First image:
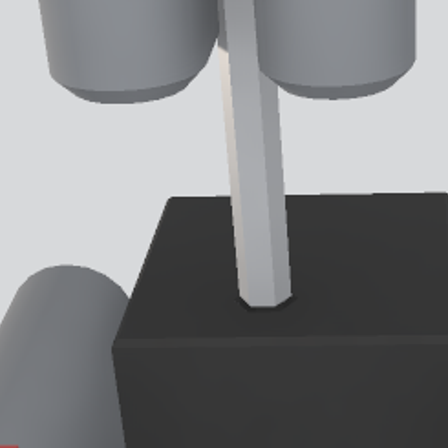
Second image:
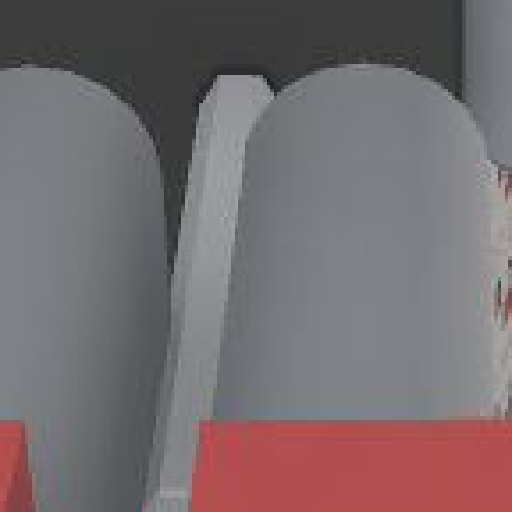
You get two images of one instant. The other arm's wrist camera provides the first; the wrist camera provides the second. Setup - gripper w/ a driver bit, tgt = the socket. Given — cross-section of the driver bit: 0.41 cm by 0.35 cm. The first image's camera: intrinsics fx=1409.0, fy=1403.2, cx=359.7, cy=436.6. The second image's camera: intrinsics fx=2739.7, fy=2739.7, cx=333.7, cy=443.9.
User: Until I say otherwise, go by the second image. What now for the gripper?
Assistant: Turn the driver bit 2° anticlockwise, as seen from its back end. Then guide it straight in.

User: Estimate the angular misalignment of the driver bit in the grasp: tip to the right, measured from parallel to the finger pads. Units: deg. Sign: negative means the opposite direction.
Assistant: 0
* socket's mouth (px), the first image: [265, 299]
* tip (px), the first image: [265, 298]
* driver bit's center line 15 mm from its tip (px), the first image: [251, 113]
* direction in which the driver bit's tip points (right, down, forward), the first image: [0.03, 0.84, 0.54]
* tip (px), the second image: [241, 104]
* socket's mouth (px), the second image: [241, 106]
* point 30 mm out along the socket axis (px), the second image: [196, 449]
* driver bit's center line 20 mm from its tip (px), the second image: [213, 318]
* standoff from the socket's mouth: 0.2 mm
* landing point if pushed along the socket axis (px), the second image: [241, 103]
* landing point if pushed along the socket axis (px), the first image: [265, 299]

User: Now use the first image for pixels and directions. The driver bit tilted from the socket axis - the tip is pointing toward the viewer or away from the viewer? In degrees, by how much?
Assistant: 0°
